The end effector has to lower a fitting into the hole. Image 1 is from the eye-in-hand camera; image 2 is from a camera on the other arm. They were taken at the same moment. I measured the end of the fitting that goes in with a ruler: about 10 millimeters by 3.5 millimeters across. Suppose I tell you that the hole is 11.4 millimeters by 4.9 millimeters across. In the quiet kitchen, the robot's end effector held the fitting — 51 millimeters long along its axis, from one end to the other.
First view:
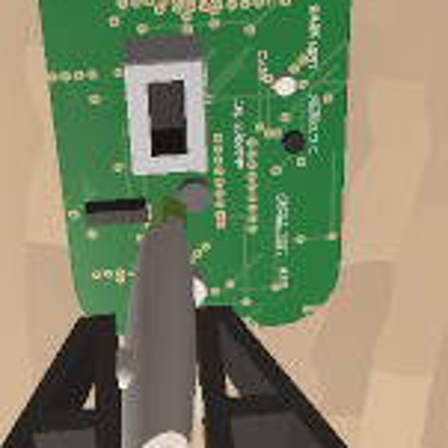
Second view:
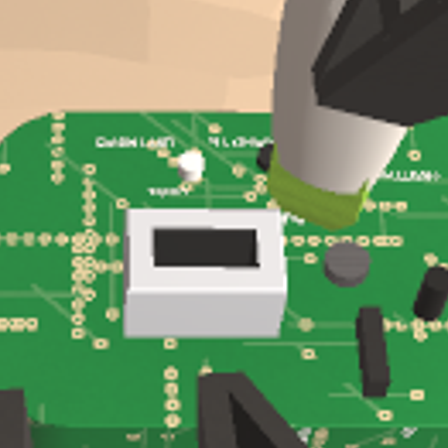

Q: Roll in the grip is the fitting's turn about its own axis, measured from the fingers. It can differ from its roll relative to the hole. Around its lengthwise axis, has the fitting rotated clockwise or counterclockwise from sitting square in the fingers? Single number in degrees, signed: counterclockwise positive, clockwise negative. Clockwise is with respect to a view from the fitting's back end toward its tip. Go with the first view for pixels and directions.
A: -26
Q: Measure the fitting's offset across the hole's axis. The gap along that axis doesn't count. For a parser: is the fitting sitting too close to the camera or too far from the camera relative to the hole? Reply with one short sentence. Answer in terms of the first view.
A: It is too far from the camera.
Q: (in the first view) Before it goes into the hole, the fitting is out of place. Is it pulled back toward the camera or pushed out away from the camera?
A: Pushed out
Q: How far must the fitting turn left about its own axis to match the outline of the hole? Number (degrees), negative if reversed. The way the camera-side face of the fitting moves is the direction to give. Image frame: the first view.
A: 26
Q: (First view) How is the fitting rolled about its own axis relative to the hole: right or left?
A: Right
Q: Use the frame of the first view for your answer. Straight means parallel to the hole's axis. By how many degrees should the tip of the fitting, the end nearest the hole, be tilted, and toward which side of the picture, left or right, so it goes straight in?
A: 3° to the left
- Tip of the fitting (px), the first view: [161, 214]
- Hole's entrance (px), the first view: [167, 119]
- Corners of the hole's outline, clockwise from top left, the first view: [148, 84], [182, 81], [186, 153], [153, 155]
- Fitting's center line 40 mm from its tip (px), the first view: [158, 396]
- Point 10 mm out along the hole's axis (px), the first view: [171, 150]
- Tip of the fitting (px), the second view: [310, 213]
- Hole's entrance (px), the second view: [205, 247]
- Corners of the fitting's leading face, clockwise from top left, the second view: [288, 195], [340, 216], [333, 231], [280, 210]
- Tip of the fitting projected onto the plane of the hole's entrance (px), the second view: [298, 262]
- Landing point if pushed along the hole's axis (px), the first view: [158, 183]
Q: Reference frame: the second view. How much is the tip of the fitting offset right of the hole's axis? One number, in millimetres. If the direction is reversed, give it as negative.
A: 10.6
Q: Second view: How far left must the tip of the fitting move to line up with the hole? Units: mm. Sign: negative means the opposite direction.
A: 10.6
